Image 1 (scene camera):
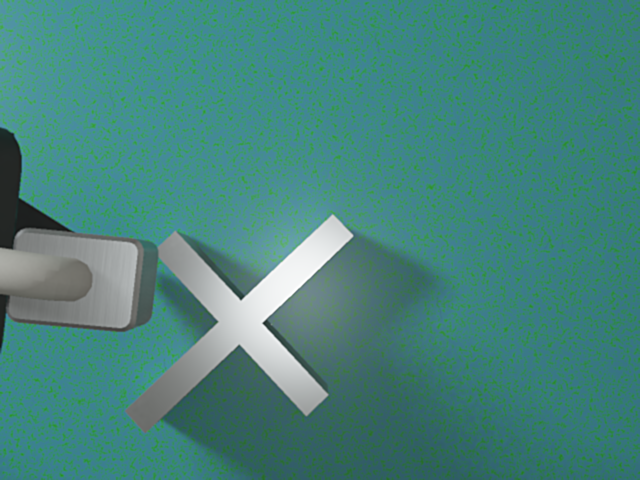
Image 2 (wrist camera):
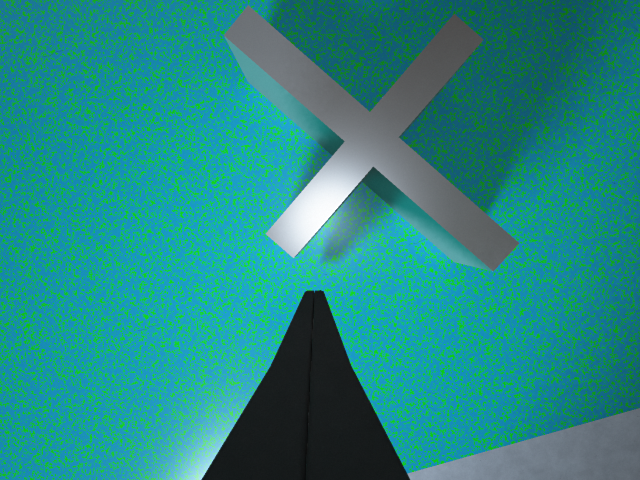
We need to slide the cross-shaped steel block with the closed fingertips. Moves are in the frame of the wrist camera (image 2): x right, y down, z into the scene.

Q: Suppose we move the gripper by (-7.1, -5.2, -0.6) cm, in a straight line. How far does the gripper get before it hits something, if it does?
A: All the way

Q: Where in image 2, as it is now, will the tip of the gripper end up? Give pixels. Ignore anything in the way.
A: (168, 188)

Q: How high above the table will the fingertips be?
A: 1.8 cm

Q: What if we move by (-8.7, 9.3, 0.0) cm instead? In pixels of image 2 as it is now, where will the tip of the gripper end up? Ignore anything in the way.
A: (143, 476)

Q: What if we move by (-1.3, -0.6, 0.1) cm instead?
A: (288, 282)

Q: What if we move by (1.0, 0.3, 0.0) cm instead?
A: (333, 300)

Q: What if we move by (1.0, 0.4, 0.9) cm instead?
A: (332, 297)
